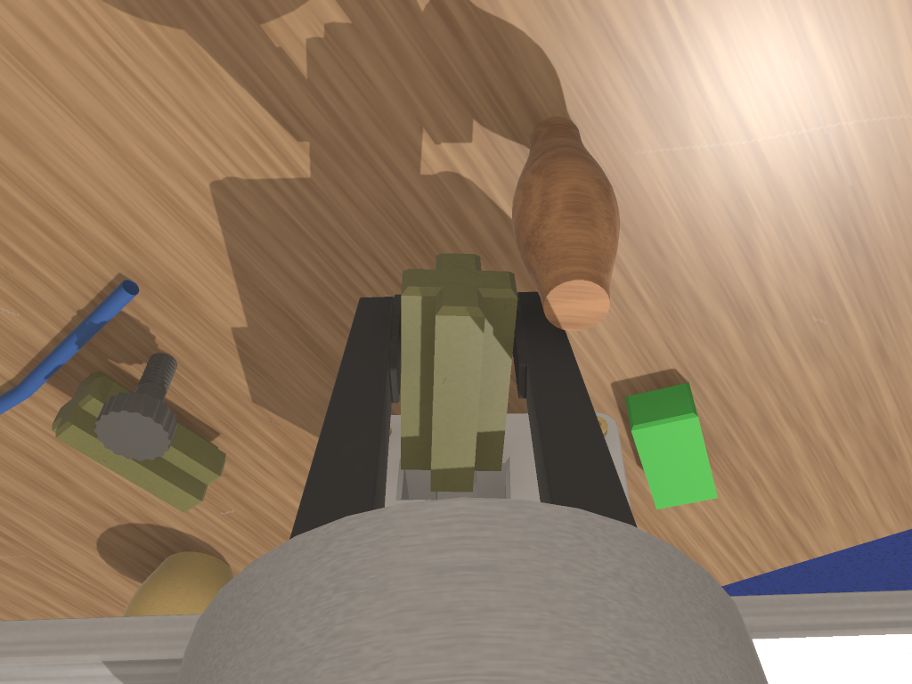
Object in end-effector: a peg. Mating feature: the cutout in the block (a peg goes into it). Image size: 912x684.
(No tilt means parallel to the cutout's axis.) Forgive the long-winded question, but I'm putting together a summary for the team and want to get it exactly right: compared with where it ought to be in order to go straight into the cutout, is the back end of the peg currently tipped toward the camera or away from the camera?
Away

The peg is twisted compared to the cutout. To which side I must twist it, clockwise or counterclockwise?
Clockwise

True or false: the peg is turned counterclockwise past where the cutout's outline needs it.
True

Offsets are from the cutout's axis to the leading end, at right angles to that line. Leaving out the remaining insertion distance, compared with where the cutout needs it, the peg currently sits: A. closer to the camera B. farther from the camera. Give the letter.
B

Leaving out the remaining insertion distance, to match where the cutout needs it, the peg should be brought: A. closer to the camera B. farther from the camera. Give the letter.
A

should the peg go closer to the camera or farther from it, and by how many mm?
closer to the camera, 3.6 mm

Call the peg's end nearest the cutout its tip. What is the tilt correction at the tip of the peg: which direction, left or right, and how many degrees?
Right, 5°
